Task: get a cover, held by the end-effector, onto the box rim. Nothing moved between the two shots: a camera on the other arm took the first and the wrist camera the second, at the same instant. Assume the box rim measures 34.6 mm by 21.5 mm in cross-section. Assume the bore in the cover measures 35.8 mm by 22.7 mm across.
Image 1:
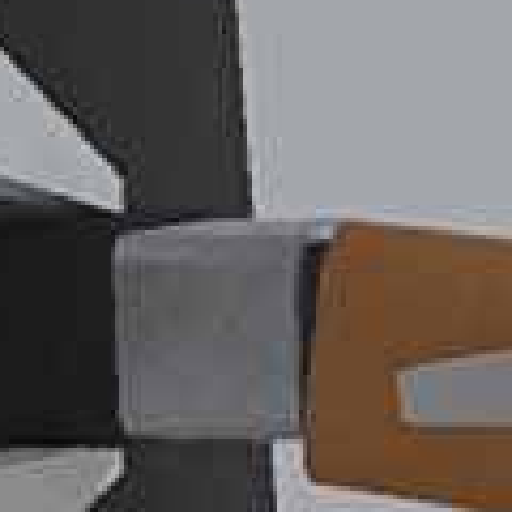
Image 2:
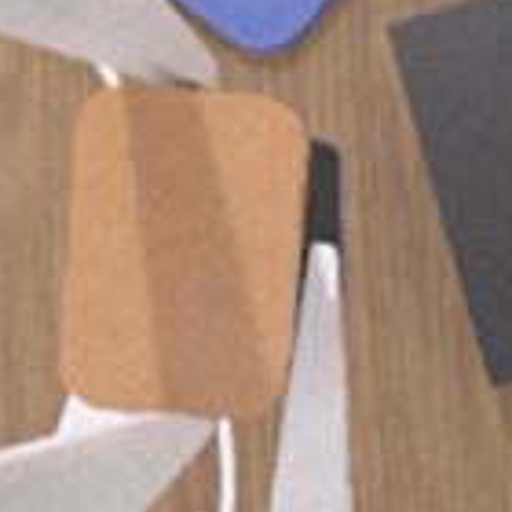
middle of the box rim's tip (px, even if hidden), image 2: [191, 240]
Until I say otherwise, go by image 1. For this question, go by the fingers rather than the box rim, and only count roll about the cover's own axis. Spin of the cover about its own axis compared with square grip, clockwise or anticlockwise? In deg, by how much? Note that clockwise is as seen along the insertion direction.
4.4 degrees clockwise
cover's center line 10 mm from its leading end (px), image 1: [453, 356]
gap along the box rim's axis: 3 mm
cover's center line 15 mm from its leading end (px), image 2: [190, 247]
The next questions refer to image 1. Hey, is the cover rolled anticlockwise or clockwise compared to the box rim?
clockwise
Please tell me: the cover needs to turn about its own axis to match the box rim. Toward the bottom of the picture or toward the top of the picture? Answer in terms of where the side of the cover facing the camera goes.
down
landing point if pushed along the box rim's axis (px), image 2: [209, 237]
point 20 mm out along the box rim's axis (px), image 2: [151, 246]
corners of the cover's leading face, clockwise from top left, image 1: [327, 214], [422, 228], [396, 442], [294, 492]
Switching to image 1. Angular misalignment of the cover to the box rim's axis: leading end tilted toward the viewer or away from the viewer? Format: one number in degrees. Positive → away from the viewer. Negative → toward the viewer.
2.1
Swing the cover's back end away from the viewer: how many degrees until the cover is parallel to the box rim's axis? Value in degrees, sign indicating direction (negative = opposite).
2.1
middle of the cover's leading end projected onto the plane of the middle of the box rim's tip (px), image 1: [340, 344]
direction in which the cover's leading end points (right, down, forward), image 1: [-0.96, -0.14, 0.25]
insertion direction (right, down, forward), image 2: [0.04, -0.02, 1.00]
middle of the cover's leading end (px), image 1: [366, 344]
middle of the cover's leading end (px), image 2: [204, 238]
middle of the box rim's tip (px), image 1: [338, 320]
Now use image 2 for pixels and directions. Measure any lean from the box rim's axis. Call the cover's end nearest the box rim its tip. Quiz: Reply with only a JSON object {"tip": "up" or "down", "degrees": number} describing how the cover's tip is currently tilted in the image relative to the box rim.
{"tip": "up", "degrees": 3.0}
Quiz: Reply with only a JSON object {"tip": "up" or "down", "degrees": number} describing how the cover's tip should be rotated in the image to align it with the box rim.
{"tip": "down", "degrees": 3.0}
